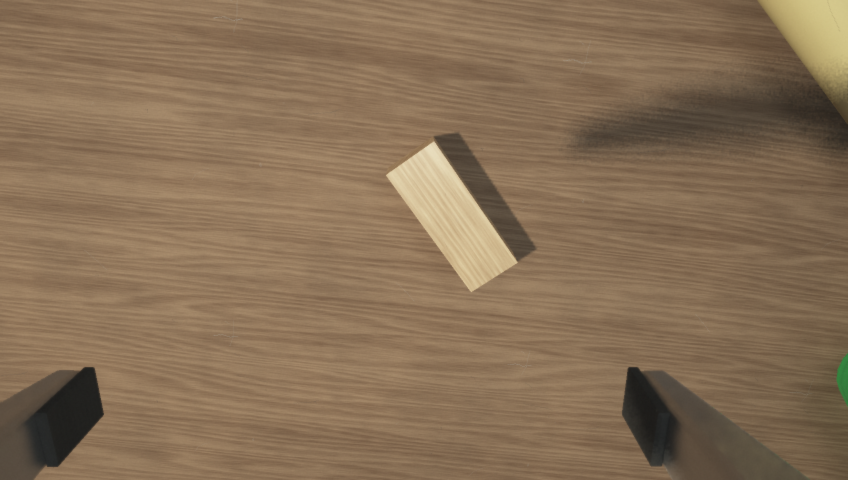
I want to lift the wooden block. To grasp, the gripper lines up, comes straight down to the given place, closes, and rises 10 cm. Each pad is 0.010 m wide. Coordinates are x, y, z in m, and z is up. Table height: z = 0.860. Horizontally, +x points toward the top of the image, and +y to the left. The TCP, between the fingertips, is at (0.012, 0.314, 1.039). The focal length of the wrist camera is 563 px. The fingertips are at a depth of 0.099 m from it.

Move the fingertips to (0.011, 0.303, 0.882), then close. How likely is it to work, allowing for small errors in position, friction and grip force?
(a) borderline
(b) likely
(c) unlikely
c

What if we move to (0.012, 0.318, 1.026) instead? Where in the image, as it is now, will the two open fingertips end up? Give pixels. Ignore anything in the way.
(119, 353) and (585, 353)

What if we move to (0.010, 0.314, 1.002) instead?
(184, 309) and (570, 309)

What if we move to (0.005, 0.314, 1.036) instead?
(116, 413) and (614, 413)

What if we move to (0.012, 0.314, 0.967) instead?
(231, 253) and (541, 254)
